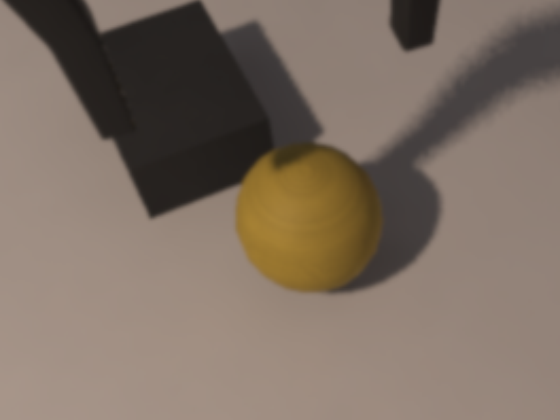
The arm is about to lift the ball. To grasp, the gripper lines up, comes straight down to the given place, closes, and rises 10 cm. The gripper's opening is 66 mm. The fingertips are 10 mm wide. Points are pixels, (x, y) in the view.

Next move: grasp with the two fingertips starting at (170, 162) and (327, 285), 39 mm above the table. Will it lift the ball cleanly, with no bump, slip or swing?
No
